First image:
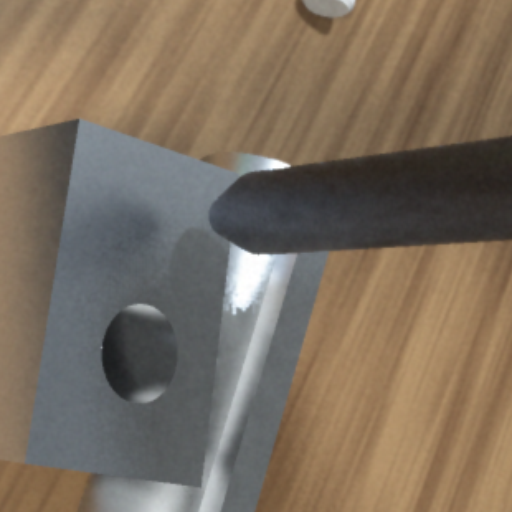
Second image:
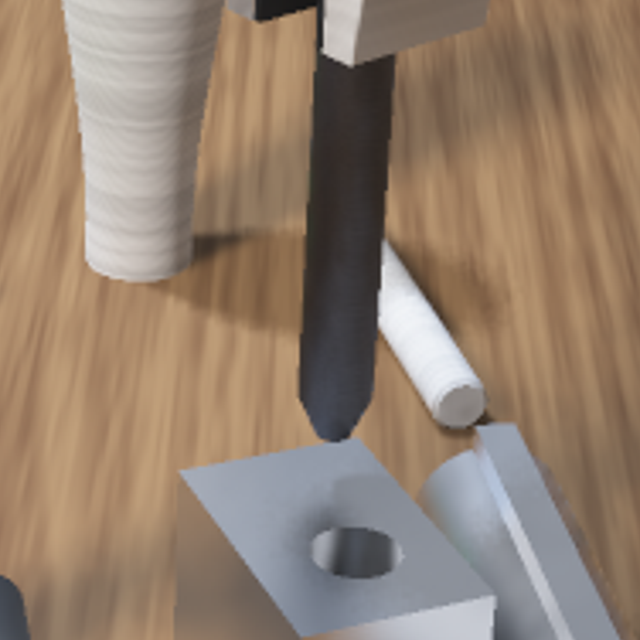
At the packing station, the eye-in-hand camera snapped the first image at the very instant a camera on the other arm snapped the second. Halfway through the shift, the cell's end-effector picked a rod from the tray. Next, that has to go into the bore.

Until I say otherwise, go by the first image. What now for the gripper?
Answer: Move the rod 17.1 mm down in the image and 8.7 mm toward the camera. Then slide it straight in.
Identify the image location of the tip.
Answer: (223, 216)
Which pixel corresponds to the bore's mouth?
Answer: (140, 353)
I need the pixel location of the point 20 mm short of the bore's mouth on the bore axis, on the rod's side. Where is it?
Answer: (249, 357)
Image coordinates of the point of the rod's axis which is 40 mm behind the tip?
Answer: (483, 190)
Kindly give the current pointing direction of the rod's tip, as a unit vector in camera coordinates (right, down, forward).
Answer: [-0.62, 0.13, 0.77]
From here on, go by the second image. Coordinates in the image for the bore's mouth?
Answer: (356, 552)
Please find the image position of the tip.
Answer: (332, 432)
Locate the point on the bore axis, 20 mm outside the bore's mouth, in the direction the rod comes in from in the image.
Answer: (364, 424)
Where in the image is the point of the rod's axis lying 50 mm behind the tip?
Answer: (352, 105)
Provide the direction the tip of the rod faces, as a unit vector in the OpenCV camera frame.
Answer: [-0.03, 0.89, 0.45]
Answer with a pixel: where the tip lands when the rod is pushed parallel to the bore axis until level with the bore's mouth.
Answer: (330, 477)
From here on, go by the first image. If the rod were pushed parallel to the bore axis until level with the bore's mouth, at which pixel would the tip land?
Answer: (186, 220)
